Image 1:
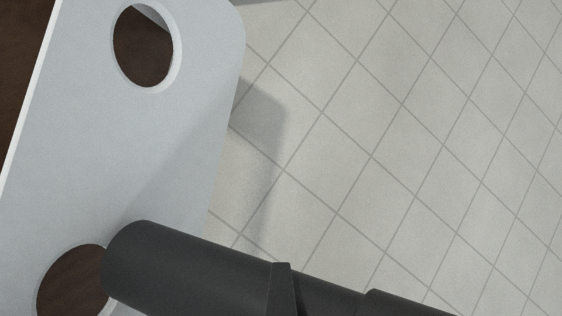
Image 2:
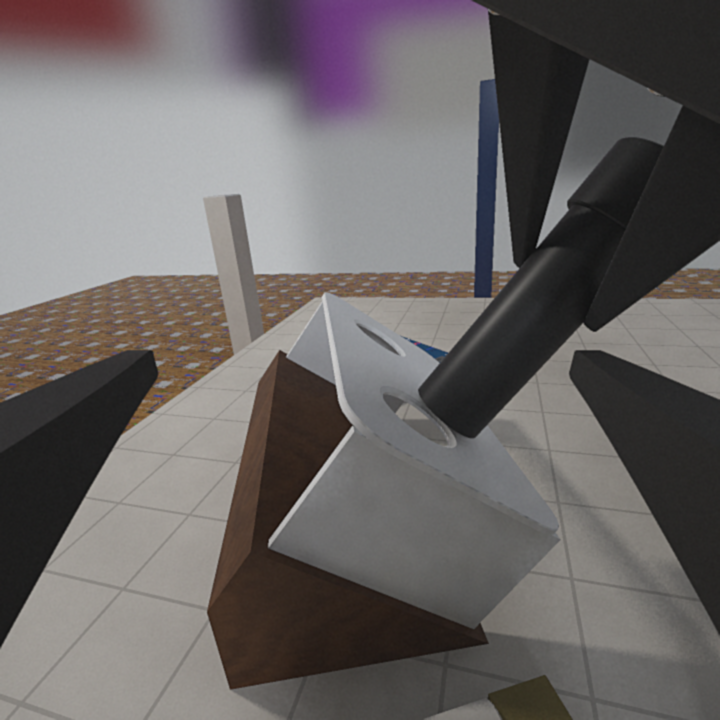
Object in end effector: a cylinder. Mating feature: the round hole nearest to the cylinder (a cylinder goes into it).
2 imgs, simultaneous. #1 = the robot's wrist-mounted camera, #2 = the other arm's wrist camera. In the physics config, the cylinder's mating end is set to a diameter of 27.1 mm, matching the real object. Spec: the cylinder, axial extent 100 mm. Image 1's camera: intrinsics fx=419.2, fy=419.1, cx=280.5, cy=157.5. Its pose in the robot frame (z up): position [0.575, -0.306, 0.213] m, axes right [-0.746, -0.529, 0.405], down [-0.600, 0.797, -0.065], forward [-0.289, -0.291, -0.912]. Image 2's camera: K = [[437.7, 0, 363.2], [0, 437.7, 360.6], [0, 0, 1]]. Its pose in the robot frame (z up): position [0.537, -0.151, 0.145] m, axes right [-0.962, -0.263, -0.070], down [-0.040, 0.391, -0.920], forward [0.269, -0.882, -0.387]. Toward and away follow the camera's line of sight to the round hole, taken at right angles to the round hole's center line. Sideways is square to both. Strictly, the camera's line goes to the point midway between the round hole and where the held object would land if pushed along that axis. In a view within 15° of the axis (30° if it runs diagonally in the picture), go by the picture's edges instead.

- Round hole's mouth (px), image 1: [83, 289]
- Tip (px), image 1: [134, 259]
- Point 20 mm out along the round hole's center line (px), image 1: [128, 307]
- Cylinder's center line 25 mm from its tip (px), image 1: [191, 282]
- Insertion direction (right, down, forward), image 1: [-0.87, -0.10, 0.48]
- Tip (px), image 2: [447, 411]
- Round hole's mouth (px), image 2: [418, 415]
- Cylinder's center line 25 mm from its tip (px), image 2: [492, 360]
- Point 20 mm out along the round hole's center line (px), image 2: [454, 368]
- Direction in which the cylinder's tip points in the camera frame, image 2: [-0.58, 0.75, 0.30]
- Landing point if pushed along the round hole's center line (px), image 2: [441, 418]
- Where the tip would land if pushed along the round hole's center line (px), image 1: [127, 257]
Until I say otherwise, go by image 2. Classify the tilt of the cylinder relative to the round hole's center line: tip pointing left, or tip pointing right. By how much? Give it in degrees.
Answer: 3 degrees left
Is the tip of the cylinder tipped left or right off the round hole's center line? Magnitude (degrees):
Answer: 3 degrees left
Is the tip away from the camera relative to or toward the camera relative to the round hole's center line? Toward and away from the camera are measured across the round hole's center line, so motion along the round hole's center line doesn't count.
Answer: Away
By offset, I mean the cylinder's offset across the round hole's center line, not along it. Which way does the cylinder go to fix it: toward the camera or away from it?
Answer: Toward the camera, 16 mm.
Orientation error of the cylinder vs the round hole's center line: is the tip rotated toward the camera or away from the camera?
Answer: Away
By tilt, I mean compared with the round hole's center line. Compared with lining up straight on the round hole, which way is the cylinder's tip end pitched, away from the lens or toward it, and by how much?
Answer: Away from the lens, 3°
